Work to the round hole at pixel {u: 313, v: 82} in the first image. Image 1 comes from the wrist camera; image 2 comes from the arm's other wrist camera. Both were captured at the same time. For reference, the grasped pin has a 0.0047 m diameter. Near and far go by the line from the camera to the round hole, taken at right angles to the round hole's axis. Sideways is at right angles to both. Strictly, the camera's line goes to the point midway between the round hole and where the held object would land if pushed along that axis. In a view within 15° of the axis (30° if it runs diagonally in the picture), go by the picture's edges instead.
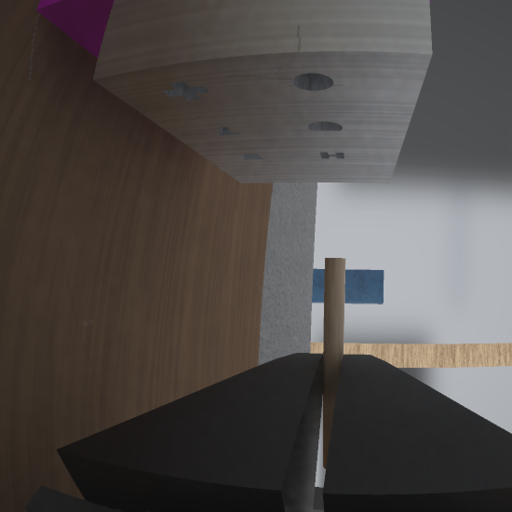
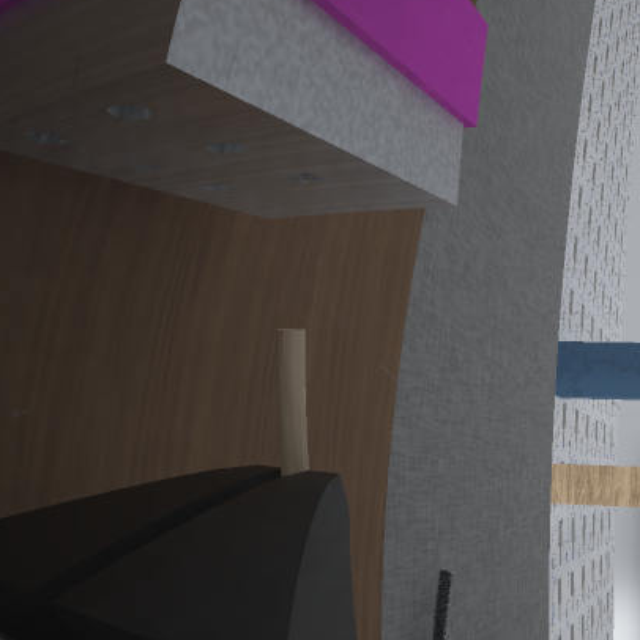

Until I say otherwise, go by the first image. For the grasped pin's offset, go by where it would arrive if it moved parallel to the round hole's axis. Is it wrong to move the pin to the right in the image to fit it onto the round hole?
Yes

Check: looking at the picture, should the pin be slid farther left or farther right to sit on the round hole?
Farther left

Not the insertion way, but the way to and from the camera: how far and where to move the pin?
36.1 mm closer to the camera

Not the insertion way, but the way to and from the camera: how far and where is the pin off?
36.1 mm too far from the camera

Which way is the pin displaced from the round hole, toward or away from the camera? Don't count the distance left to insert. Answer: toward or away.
away
